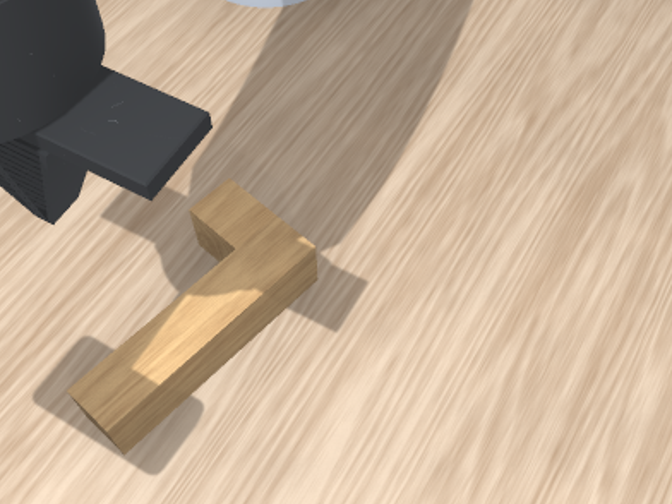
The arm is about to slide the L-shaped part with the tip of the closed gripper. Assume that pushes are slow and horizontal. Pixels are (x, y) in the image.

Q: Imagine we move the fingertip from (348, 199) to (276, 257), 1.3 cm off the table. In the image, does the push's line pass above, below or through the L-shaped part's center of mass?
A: Through it

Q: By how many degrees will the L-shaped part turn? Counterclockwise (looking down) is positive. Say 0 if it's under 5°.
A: 0
